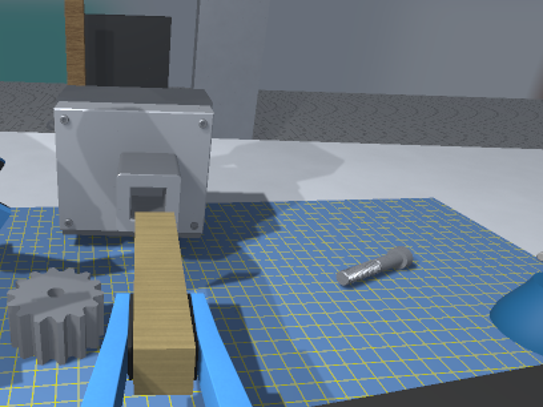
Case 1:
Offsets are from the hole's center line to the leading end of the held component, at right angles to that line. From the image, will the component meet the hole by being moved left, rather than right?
Yes
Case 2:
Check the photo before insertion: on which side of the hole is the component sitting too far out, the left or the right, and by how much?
The right, 2 mm
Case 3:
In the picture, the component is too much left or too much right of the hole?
Too much right
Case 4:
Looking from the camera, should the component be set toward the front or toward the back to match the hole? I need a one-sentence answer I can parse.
It should be set toward the back.
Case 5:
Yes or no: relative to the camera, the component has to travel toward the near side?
No
